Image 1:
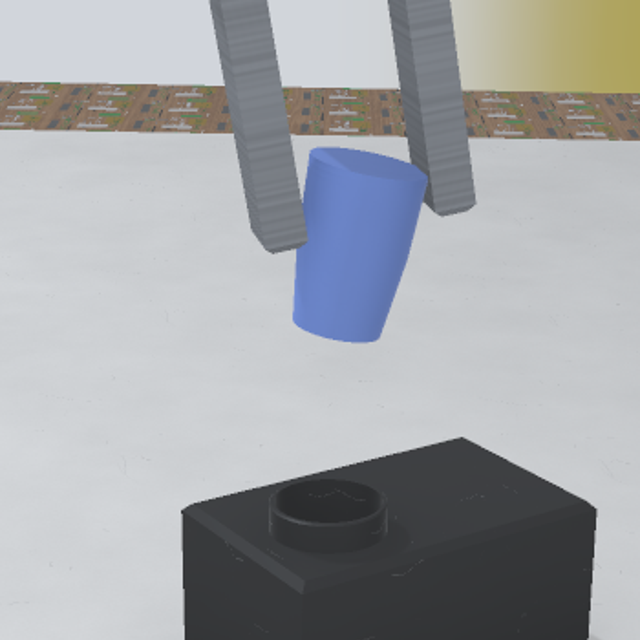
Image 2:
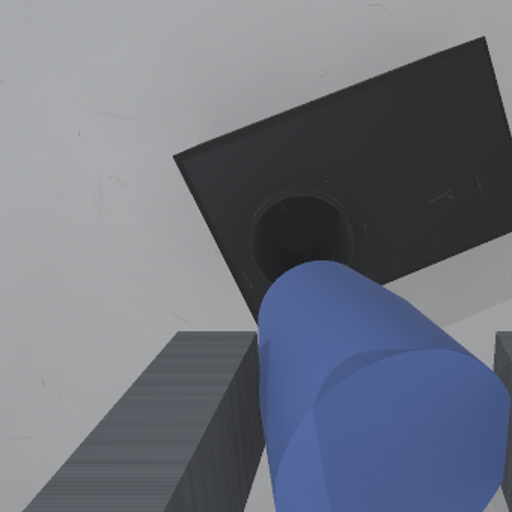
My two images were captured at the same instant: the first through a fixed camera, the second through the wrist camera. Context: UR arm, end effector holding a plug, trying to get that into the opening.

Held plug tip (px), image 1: (336, 327)
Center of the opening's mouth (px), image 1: (328, 500)
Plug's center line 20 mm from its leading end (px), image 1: (354, 240)
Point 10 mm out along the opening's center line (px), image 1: (328, 460)
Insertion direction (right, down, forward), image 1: [-0.03, 0.93, 0.37]
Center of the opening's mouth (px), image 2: (303, 245)
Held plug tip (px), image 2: (317, 315)
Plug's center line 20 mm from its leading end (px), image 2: (353, 377)
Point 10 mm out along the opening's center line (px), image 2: (304, 257)
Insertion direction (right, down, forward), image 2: [-0.17, -0.27, 0.95]
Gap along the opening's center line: 42 mm
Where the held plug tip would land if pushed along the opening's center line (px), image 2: (308, 246)
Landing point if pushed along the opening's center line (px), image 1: (334, 500)
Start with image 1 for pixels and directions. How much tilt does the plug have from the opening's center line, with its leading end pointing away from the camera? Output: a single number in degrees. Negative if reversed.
-1.7
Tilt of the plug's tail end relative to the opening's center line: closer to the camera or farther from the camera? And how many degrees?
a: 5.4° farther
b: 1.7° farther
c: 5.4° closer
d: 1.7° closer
b
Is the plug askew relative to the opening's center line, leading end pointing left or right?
Left
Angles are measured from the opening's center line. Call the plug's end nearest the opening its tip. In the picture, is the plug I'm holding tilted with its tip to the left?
Yes
